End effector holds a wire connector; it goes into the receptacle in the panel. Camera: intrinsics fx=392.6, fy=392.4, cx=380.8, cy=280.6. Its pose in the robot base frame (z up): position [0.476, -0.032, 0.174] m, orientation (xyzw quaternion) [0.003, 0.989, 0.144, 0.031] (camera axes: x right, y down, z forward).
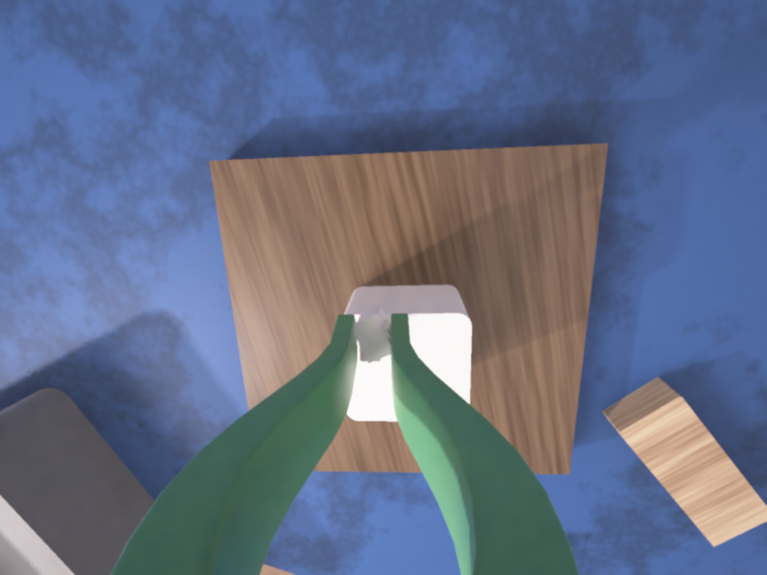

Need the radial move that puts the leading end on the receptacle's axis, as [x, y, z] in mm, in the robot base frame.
[2.7, 10.6, 0.0]
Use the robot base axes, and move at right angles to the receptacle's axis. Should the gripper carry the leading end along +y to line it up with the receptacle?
Yes
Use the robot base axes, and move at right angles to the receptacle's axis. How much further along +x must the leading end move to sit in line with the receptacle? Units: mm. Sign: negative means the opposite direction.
+2.7
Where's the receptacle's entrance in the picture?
[369, 348]
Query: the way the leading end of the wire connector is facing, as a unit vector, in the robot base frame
[0.03, 0.18, -0.98]
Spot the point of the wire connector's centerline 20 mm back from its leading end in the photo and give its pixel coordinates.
[373, 335]
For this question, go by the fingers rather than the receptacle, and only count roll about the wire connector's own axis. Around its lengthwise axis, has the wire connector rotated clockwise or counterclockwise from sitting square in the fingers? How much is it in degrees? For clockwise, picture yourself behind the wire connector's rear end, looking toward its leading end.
Counterclockwise, 23°
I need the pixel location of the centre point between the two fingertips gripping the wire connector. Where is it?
[374, 335]
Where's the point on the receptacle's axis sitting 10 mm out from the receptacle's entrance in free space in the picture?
[367, 361]
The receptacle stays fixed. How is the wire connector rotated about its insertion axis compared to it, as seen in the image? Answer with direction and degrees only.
counterclockwise 22 degrees
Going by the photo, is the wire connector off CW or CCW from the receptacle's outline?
It's off 22° CCW.
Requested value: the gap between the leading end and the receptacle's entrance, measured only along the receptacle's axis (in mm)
1.3 mm
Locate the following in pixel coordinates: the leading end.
[376, 321]
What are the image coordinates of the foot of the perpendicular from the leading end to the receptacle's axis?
[369, 349]
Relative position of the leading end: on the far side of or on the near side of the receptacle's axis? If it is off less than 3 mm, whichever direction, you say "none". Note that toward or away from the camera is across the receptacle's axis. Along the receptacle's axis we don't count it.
Near side
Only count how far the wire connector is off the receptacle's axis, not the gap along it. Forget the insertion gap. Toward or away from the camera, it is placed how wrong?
Too much toward the camera
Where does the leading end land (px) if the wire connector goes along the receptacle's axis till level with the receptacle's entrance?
[376, 320]
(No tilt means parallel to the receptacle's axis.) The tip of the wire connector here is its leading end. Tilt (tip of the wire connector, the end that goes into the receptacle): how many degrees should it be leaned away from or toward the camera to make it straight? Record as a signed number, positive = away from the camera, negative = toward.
-11°
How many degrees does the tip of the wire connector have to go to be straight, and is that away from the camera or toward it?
11°, toward the camera
